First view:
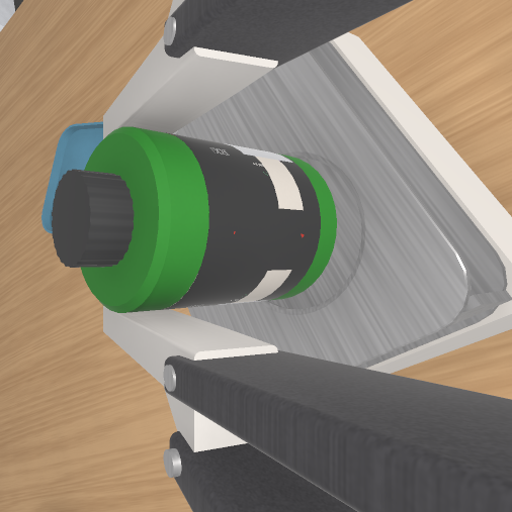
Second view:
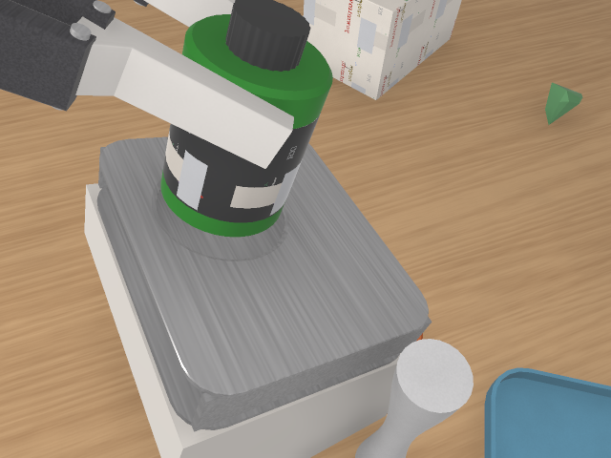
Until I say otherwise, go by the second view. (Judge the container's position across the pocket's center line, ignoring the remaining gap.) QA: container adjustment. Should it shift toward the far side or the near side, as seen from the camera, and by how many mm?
Far side, 1.9 mm

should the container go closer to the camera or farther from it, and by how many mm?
farther from the camera, 1.9 mm

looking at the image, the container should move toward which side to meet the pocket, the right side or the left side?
the right side

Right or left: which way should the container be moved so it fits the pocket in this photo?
right
